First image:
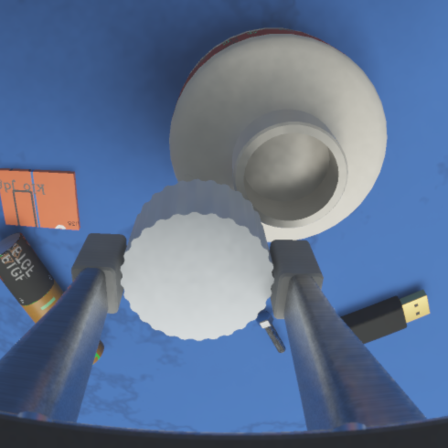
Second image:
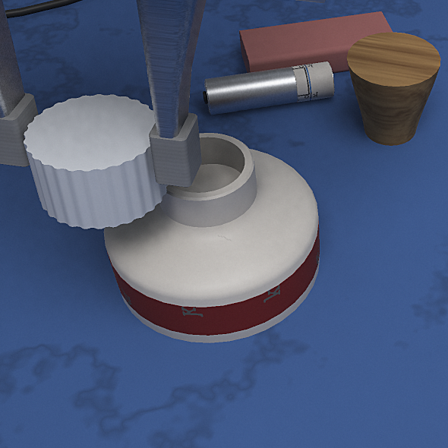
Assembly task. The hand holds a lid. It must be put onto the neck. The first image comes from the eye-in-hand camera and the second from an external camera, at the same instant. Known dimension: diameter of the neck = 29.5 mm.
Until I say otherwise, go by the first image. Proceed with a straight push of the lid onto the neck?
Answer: Not yet. Swing the lid's tail end 2 degrees to the left and 4 degrees further from the camera, pivoting on its leading end. Shift the lid 25.0 mm to the right and 13.5 mm nearer to the camera. Then slide it straight on.
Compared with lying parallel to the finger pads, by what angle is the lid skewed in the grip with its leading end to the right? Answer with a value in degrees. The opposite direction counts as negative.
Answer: 0
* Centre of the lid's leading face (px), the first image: (198, 241)
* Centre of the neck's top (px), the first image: (291, 178)
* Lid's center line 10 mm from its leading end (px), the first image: (197, 261)
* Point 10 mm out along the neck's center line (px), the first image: (297, 197)
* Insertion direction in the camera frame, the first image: [0.06, -0.46, 0.89]
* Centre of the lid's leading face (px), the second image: (105, 187)
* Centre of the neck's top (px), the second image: (203, 163)
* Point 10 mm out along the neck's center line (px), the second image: (198, 137)
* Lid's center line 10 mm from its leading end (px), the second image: (99, 158)
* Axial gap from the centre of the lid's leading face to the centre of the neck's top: 3.7 mm
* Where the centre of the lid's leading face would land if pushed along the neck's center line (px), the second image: (107, 196)
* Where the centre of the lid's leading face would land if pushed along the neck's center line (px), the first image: (199, 233)
